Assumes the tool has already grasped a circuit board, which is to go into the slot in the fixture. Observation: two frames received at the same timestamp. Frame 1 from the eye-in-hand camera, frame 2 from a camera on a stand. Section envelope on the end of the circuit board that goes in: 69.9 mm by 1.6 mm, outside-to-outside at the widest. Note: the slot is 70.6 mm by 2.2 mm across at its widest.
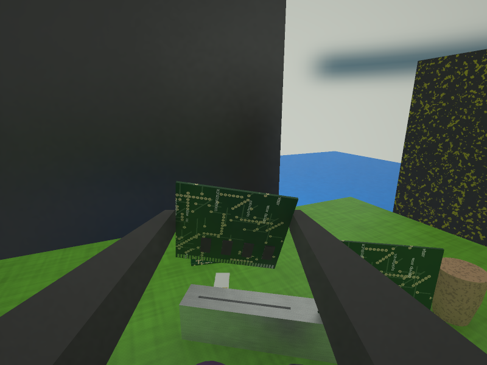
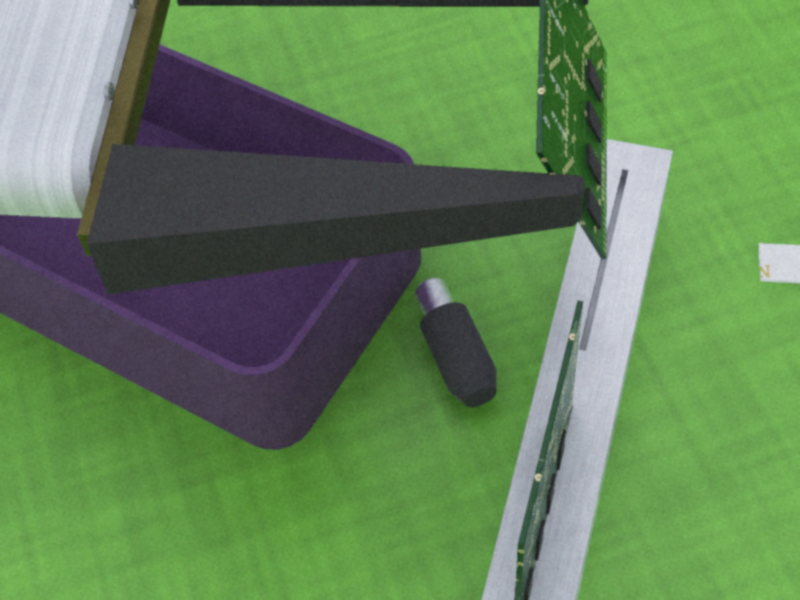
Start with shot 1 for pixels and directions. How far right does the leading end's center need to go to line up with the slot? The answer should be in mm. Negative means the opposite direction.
12
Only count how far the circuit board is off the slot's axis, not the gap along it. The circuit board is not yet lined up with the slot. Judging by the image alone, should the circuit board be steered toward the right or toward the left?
Toward the right
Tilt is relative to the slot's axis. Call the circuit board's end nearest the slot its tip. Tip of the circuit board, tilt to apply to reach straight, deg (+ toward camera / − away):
19°
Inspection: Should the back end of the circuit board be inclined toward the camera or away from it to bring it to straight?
The back end should be inclined 19° away from the camera.
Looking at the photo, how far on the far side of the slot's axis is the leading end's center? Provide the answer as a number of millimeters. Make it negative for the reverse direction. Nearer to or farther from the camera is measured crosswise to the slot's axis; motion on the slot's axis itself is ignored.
-2
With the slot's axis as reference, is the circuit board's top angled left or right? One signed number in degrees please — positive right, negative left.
8
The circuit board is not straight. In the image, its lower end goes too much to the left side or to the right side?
left
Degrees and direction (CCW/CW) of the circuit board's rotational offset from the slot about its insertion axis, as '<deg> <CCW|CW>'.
10 CCW
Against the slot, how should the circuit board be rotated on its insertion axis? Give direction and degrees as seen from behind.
Clockwise 10°
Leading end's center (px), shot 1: (225, 262)
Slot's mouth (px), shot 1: (242, 302)
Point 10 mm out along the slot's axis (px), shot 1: (242, 291)
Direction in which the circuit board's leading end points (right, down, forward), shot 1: [-0.15, 0.82, 0.56]
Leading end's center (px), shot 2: (604, 153)
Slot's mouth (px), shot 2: (604, 256)
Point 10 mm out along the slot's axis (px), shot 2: (607, 237)
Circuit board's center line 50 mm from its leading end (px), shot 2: (556, 63)
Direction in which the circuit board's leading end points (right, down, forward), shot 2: [0.38, 0.39, 0.84]
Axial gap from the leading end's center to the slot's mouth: 36 mm
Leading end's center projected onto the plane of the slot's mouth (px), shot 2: (596, 224)
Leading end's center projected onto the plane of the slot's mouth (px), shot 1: (226, 305)
